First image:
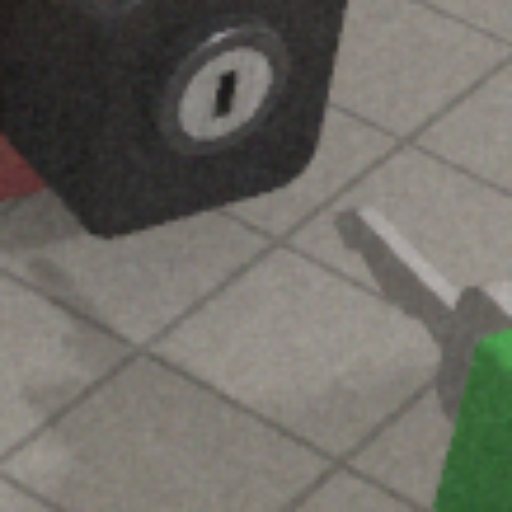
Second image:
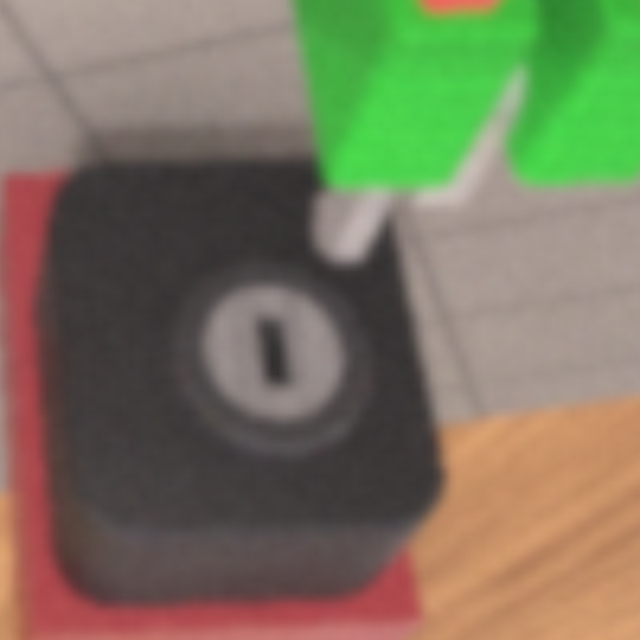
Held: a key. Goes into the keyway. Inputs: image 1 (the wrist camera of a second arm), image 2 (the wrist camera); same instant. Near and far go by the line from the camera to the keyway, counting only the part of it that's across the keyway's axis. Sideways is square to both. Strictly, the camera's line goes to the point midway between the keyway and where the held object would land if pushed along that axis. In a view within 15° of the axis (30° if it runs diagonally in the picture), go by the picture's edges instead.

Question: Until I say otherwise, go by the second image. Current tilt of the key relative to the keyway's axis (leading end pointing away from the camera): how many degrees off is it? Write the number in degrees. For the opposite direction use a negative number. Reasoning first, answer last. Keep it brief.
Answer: Leading end at [331, 237]
10 mm back along its center line: [359, 179]
If it were straight, that would be at [359, 179]
The difference has a component of 0.4 px further from the camera
At about 11.89 px/mm, that's 0.4 / 11.89 = 0.0 mm
Its back end leans asin(0.0 / 10) = 0° that way
Answer: 0
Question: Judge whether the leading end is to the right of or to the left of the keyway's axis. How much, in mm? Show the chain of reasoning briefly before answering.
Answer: Leading end at [331, 237], keyway at [273, 350]
Gap along the axis ≈ 24.4 mm
Pushed straight in, it lands at [275, 351]
Its miss has a component of 2.0 px to the right
Scale that way ≈ 11.71 px/mm
Offset = 2.0 / 11.71 = 0.2 mm
Answer: 0.2 mm right
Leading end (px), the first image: [343, 215]
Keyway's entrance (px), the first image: [224, 94]
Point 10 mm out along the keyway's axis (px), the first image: [272, 142]
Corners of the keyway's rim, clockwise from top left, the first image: [219, 73], [238, 68], [230, 114], [211, 119]
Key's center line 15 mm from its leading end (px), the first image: [422, 296]
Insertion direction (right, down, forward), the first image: [-0.43, -0.65, 0.62]
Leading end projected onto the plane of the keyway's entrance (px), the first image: [224, 93]
